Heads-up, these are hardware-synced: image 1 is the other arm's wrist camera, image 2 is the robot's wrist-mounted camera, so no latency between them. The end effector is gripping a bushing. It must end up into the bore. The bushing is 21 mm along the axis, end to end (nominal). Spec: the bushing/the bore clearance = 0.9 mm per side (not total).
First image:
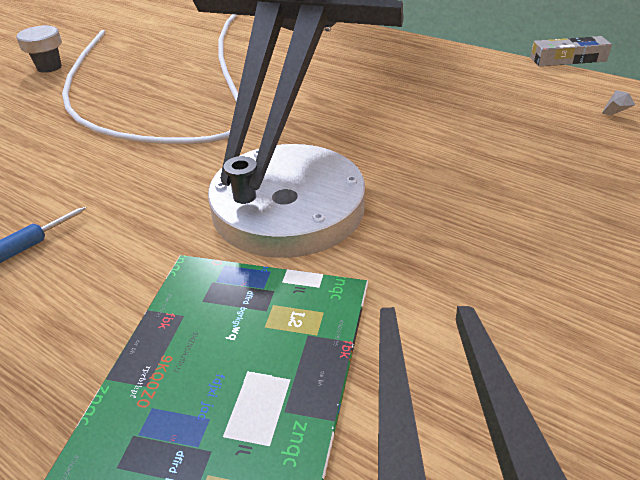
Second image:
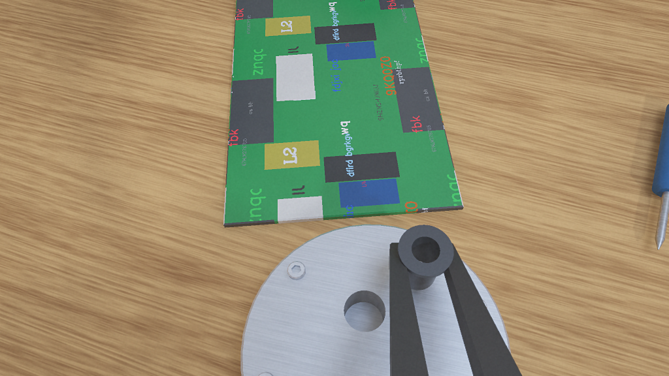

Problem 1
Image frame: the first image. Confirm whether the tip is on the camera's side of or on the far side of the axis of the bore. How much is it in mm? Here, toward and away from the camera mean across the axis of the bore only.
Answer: camera's side, 3.0 mm

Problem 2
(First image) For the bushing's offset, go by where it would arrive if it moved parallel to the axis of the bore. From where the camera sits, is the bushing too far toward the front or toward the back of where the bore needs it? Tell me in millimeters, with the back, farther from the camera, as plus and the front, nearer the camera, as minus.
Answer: -3.0 mm
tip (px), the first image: (244, 196)
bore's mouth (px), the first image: (284, 196)
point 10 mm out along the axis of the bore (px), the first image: (283, 182)
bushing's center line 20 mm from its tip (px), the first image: (240, 166)
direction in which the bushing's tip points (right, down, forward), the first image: [0.03, 0.76, 0.65]
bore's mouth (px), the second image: (364, 310)
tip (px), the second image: (417, 272)
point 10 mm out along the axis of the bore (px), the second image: (365, 302)
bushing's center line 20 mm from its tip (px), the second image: (425, 250)
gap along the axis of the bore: 5.0 mm
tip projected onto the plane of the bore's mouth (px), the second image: (415, 277)
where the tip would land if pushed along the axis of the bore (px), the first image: (245, 204)
